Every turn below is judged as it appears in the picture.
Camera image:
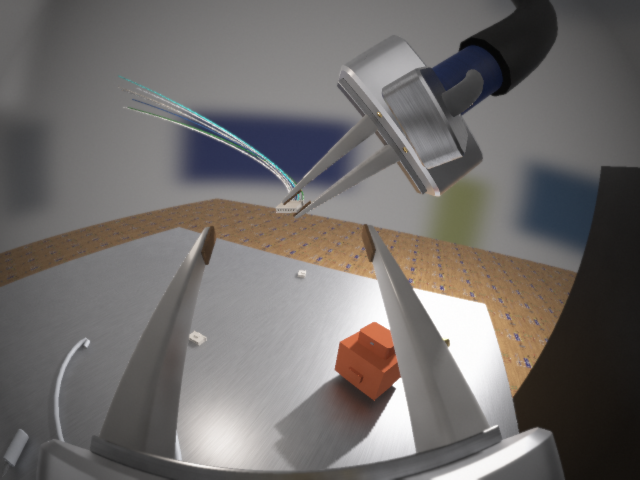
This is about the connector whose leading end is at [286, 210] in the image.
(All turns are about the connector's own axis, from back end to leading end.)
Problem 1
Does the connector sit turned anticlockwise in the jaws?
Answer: no
